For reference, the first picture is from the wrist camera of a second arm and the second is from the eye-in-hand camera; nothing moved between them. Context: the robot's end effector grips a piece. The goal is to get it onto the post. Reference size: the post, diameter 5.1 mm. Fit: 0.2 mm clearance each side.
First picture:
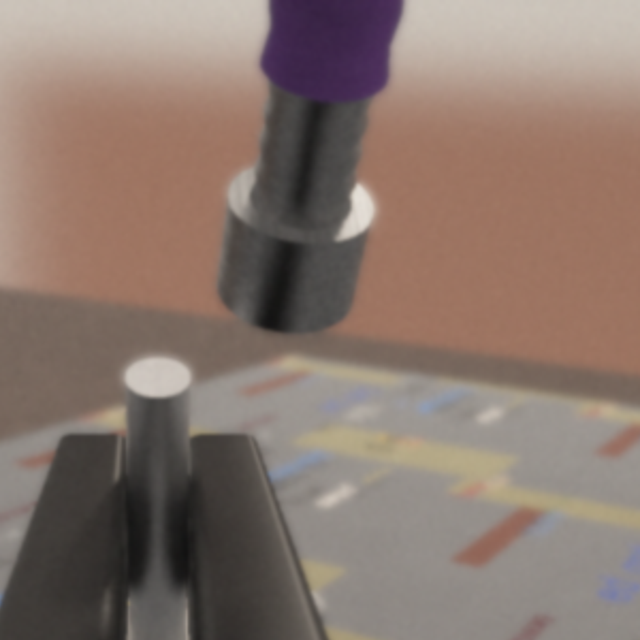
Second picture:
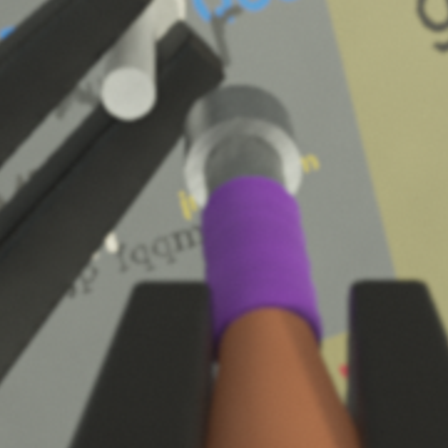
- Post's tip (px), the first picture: (157, 376)
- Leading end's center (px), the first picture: (284, 294)
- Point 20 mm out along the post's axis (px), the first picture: (157, 132)
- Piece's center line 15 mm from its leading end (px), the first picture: (315, 118)
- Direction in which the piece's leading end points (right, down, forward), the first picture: [-0.08, 0.69, 0.72]
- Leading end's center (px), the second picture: (238, 134)
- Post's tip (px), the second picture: (128, 93)
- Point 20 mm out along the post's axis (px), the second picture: (123, 161)
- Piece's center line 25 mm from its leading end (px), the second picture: (255, 256)
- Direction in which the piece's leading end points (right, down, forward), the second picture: [-0.08, -0.51, 0.86]
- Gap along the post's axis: 4 mm
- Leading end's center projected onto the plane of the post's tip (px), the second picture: (236, 121)
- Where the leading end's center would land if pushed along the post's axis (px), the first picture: (280, 336)
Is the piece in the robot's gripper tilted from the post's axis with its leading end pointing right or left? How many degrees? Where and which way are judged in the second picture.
0.5° left
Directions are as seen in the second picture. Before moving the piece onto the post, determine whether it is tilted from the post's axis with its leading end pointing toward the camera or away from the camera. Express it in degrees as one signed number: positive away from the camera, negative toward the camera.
-5.5
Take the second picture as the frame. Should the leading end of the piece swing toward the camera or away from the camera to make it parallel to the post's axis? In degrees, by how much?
5.5° away
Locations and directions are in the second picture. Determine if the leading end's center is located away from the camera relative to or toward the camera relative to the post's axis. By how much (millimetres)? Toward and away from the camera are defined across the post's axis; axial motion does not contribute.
3 mm away
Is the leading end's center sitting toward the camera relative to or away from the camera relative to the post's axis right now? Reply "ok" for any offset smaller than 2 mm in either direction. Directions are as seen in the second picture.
Away
